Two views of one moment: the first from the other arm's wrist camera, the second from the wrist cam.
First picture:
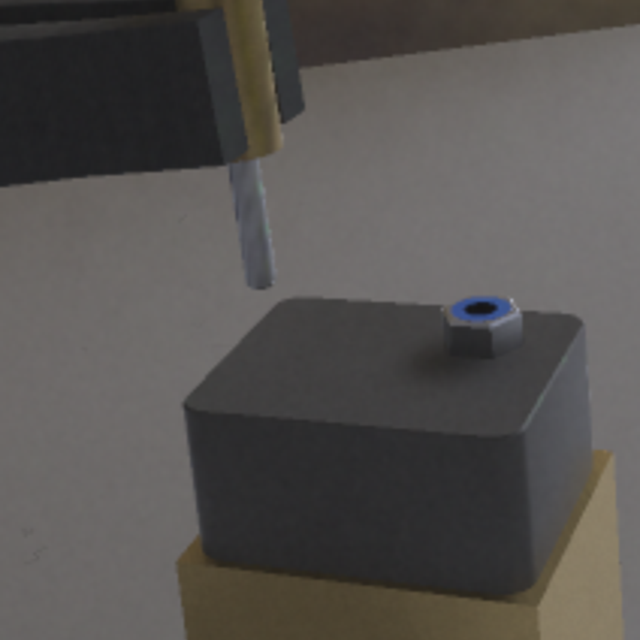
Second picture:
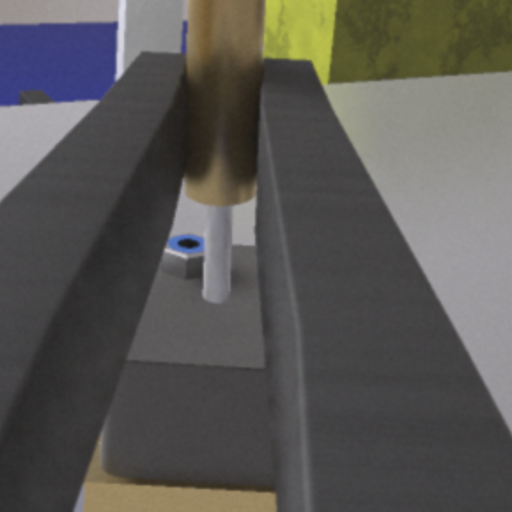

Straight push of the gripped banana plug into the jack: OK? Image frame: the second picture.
No. Tilt the gripped banana plug's tail end 3.1° away from the camera, pivoting on its bottom. Move the gripped banana plug 5.1 mm left and 27.1 mm away from the camera. Then push it straight in.
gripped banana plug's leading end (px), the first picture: (262, 285)
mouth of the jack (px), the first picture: (480, 309)
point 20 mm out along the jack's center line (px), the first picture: (469, 158)
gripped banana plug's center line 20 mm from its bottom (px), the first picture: (239, 135)
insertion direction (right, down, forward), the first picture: [0.10, 0.95, 0.30]
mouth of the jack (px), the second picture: (188, 243)
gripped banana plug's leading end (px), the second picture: (216, 299)
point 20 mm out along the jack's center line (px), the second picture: (195, 139)
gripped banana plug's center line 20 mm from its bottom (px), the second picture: (220, 177)
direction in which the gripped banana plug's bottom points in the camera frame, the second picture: [-0.05, 0.95, 0.31]
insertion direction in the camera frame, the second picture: [-0.08, 0.96, 0.26]
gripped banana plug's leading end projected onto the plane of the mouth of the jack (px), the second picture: (214, 322)
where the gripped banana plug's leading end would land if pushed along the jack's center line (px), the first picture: (265, 314)
